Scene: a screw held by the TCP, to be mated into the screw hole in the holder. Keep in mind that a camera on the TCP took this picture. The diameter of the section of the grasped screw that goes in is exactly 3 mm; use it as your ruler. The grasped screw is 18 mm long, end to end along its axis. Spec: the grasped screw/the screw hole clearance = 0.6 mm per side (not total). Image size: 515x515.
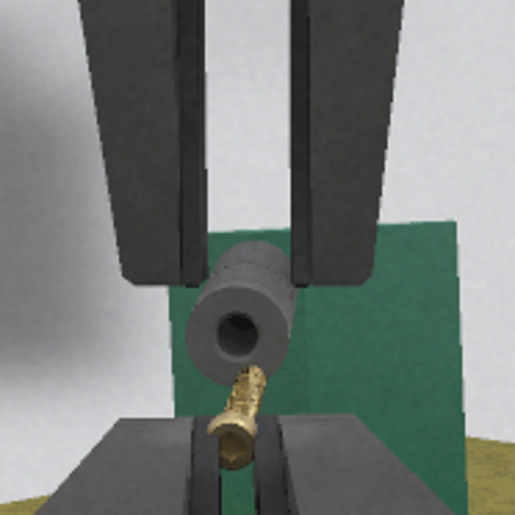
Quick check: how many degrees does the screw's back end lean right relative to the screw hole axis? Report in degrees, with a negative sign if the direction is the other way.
-1

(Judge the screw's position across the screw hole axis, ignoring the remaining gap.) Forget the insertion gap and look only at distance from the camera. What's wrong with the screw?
Too far from the camera.

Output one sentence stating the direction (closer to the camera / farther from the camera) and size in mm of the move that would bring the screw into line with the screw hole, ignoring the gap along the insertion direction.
Move it 3.7 mm closer to the camera.

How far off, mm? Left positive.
-2.5 mm

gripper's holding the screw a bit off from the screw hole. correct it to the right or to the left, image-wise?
to the left

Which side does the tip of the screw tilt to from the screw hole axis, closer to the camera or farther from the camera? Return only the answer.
Closer

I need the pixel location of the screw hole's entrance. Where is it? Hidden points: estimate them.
[237, 337]

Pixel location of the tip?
[251, 380]

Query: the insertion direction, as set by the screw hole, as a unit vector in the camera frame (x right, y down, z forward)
[0.08, -0.20, 0.98]

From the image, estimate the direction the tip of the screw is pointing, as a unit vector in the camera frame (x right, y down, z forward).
[0.11, -0.22, 0.97]

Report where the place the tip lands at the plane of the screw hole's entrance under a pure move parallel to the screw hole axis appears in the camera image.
[251, 379]

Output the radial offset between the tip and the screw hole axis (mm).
4.5 mm
